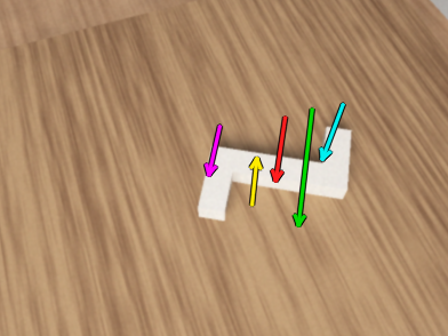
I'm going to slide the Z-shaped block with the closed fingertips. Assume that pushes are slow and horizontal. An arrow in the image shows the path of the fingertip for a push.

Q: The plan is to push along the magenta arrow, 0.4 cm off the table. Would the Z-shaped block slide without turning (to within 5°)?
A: No.
